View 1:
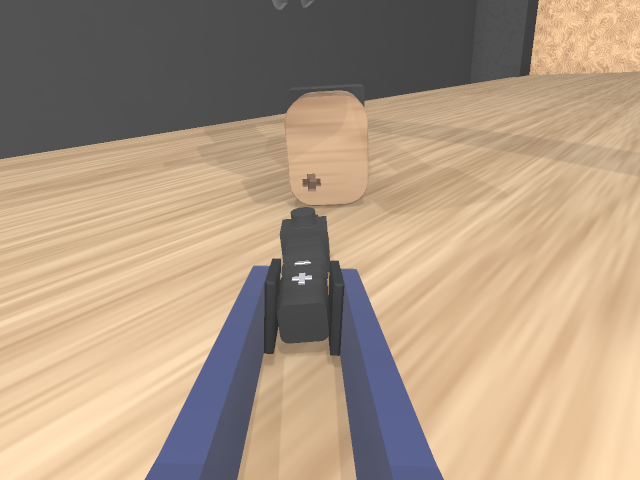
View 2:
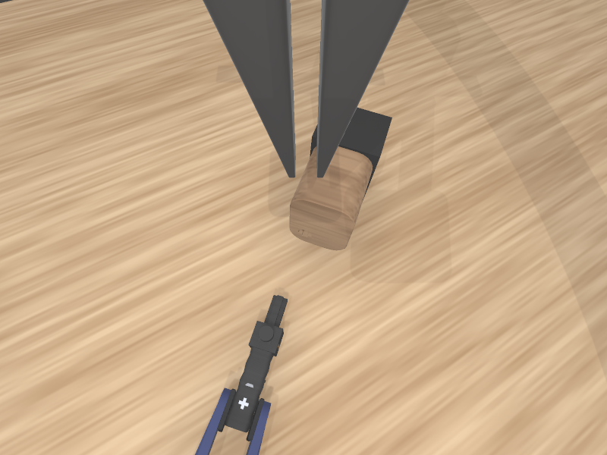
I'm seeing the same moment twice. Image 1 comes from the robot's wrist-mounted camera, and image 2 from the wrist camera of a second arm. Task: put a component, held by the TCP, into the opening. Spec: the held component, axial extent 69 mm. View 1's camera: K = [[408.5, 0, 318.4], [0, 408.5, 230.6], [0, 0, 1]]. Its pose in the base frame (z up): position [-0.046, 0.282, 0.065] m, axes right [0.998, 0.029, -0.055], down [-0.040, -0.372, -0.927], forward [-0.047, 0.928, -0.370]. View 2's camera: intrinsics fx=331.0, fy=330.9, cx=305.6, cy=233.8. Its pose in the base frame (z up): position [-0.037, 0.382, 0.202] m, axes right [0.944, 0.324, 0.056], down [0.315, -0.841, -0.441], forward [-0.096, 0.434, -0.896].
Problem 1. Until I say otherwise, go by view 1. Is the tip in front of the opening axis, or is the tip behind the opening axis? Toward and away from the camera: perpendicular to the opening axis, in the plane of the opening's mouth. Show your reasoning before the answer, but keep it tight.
View 1: tip at (307, 219), opening at (311, 182)
View 2: tip at (280, 297), opening at (305, 233)
Let g be the gap along the axis, d the offset away from view 1's camera, and s the offset to the right in view 1
s ≈ 0.7 mm
In view 1 it looks 14.3 mm out along the axis: 0.26 g + 0.96 d - 0.01 s = 14.3
In view 2 it looks 40.4 mm out along the axis: 0.9 g + 0.43 d + 0.05 s = 40.4
Solving: g = 43.3 mm, d = 3.2 mm
Answer: Behind
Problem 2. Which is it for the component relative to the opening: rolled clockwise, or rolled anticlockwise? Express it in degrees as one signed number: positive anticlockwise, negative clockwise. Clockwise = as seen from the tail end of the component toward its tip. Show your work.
Across its tip, its midline runs from (296, 220) to (317, 218)
Matched to the opening, that would run from (296, 220) to (317, 219)
So it's rolled about 2° anticlockwise
Answer: 2
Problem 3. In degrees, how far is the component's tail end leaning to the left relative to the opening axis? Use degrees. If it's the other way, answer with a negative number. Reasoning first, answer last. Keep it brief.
Tip at (307, 219)
50 mm back along its center line: (304, 282)
If it were straight, that would be at (296, 283)
The difference has a component of 7.6 px to the right
At about 3.67 px/mm, that's 7.6 / 3.67 = 2.1 mm
Its tail end leans asin(2.1 / 50) = 2° that way, so its tip points to the left
Answer: -2
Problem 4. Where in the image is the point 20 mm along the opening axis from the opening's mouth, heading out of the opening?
(309, 194)
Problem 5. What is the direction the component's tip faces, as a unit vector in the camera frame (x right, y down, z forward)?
[-0.01, -0.37, 0.93]
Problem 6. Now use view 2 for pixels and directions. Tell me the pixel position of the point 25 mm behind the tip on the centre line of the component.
(266, 339)
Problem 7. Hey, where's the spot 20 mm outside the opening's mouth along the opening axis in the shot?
(294, 260)
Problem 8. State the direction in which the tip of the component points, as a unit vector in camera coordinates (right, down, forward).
[0.28, -0.85, 0.44]
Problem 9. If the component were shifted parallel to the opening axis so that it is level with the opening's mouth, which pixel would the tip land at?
(304, 235)
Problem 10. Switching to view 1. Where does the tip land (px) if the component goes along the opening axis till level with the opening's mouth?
(312, 188)
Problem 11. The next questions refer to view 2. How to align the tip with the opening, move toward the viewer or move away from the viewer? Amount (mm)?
3.0 mm toward
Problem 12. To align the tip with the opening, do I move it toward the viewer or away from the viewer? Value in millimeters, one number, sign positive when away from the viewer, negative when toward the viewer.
-3.0
